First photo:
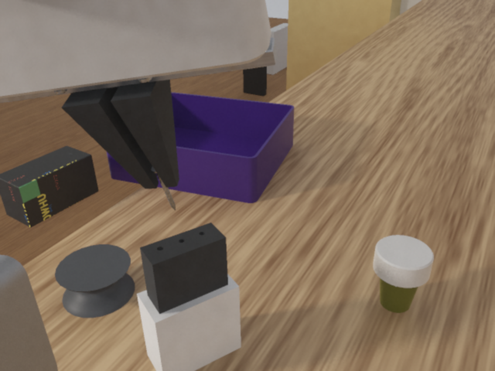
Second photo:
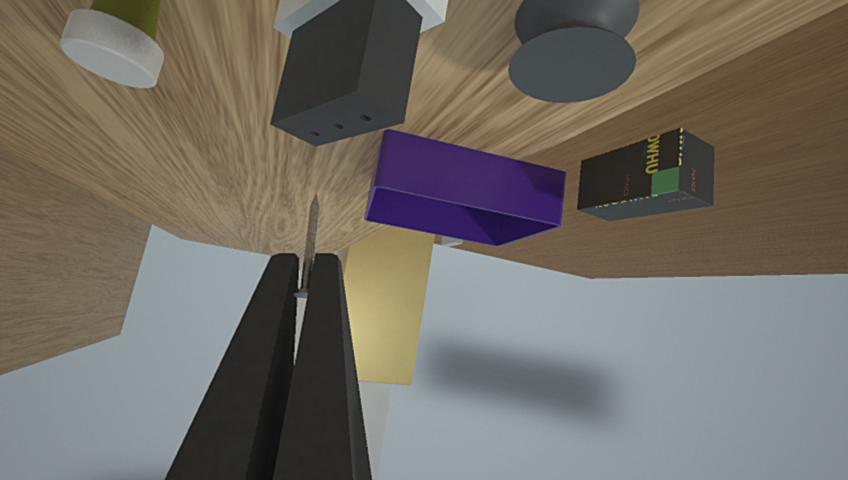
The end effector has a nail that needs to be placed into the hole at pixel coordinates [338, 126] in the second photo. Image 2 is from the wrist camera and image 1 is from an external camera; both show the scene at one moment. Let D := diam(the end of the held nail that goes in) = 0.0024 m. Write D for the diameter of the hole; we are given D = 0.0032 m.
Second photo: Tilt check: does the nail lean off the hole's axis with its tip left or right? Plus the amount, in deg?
5° left
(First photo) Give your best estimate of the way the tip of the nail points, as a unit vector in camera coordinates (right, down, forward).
[0.21, 0.73, 0.66]
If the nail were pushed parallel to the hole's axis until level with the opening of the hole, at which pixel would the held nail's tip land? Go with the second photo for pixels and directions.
(332, 116)
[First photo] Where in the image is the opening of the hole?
(181, 240)
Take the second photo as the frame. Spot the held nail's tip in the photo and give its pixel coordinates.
(316, 194)
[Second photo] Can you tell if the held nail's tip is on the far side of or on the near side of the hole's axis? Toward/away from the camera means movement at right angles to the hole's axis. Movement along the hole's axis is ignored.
near side
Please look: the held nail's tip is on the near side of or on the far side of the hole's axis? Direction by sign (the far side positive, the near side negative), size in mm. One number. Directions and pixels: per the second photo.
-5.2
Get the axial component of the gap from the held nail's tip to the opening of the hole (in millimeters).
22.8
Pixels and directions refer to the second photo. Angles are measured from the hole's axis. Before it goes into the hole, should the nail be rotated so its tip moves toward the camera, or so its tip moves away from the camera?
It should be rotated so its tip moves toward the camera.
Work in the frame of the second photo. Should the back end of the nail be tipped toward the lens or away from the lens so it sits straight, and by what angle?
Away from the lens, 16°
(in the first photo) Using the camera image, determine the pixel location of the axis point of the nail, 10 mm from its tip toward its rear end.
(168, 195)
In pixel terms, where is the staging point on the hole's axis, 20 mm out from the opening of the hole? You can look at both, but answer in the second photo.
(324, 191)
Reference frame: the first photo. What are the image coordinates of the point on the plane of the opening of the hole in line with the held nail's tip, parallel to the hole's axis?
(179, 247)
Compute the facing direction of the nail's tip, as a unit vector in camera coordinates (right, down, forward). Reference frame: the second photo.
[-0.01, -0.92, 0.40]
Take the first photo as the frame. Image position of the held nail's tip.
(175, 210)
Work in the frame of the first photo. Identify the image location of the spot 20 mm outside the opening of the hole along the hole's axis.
(178, 208)
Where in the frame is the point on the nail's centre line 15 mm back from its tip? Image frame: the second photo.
(310, 245)
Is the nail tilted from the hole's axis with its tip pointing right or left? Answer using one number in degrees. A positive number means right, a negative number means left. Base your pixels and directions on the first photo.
13
